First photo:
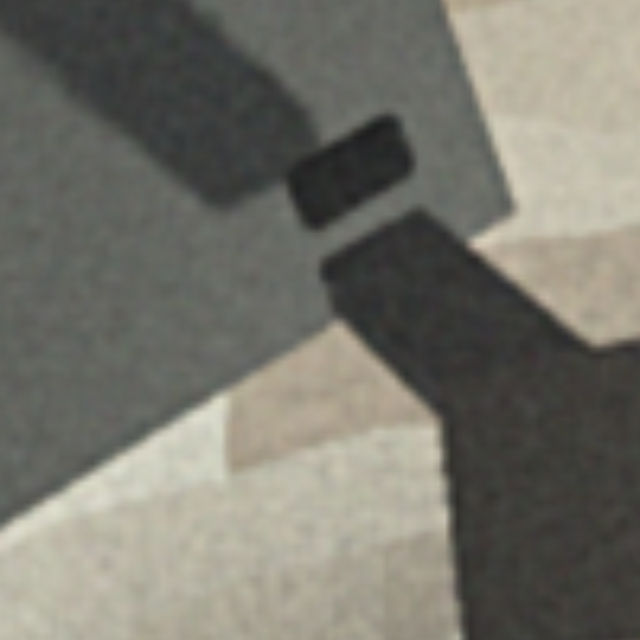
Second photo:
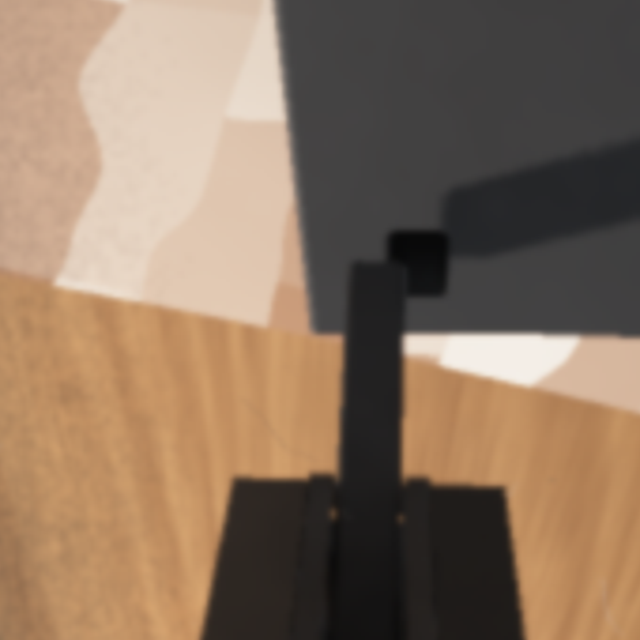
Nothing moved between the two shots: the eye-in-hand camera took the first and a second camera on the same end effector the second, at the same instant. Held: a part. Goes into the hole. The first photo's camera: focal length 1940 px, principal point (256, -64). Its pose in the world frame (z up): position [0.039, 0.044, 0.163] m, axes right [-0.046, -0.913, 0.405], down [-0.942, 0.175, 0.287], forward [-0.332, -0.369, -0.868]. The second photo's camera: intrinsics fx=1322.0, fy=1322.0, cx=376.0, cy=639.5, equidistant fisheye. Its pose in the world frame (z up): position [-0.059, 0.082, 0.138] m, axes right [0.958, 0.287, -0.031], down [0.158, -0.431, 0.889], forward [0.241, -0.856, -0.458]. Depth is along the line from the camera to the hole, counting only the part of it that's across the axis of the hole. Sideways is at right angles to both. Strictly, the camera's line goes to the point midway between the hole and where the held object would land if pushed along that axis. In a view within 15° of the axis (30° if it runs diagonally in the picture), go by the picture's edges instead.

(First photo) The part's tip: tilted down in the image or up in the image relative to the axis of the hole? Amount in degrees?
Down, 0.7°
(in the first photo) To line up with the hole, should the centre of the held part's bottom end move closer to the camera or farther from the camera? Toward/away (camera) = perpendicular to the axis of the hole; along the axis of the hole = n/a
Closer
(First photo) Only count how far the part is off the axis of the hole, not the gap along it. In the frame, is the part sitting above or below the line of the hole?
Below
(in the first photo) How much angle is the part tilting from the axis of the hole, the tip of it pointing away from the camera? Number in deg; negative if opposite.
0.0
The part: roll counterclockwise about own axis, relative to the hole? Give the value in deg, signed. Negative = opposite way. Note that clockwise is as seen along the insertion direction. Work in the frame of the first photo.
-3.4
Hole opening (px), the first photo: (351, 172)
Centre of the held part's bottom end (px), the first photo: (380, 262)
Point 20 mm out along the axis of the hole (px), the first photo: (482, 287)
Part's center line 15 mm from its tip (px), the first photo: (484, 355)
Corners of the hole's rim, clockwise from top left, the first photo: (279, 172), (394, 105), (420, 172), (307, 239)
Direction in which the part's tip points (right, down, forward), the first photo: [-0.41, -0.28, 0.87]
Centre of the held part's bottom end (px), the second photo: (375, 293)
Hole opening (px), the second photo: (417, 264)
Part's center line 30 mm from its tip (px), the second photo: (366, 549)
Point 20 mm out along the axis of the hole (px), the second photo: (415, 415)
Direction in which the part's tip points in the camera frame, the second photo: [0.03, -0.89, 0.45]
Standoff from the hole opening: 6.2 mm
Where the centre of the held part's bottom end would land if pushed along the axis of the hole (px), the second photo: (377, 250)
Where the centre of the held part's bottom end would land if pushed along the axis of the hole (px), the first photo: (344, 227)
